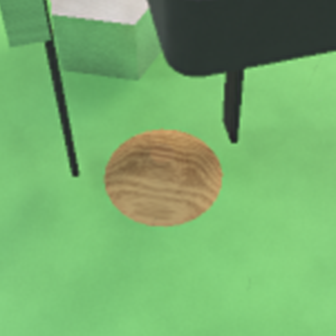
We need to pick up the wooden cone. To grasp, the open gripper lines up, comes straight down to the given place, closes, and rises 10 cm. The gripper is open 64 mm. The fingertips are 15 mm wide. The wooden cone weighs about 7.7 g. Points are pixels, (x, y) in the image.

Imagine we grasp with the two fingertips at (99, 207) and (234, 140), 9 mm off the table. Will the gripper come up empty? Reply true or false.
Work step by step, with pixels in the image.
Way in: clear.
The fingers overlap it by 7 mm from their tips.
They meet a corner or a slope.
That's too steep for friction to hold.
Answer: true
